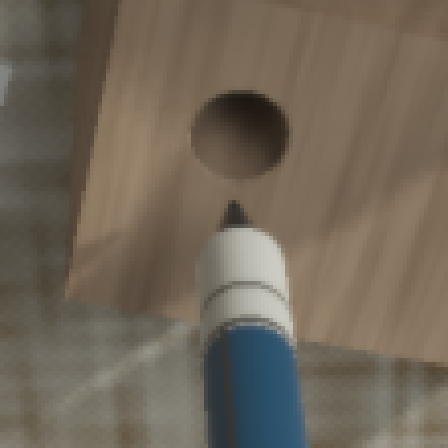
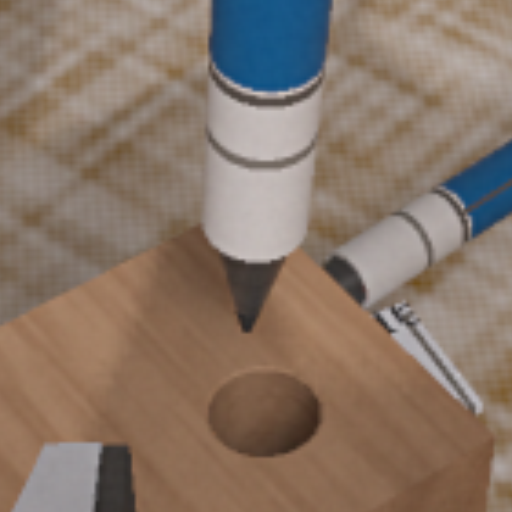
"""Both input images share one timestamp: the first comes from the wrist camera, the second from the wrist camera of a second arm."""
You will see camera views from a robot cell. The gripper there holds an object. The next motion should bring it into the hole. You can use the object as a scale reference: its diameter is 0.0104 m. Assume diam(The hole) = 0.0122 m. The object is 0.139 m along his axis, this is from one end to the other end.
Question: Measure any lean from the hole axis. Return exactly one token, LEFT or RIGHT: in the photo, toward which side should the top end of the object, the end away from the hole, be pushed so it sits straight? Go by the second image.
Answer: LEFT
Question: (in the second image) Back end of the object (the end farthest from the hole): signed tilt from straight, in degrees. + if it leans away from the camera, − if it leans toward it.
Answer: -5°
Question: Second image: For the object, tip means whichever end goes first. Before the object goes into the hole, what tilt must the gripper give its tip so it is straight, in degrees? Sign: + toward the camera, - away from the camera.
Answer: +5°
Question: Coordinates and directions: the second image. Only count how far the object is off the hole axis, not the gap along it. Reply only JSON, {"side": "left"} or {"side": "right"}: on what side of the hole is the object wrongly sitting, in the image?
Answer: {"side": "left"}
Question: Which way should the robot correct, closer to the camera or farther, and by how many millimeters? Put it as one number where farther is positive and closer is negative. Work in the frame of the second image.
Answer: -2.9 mm
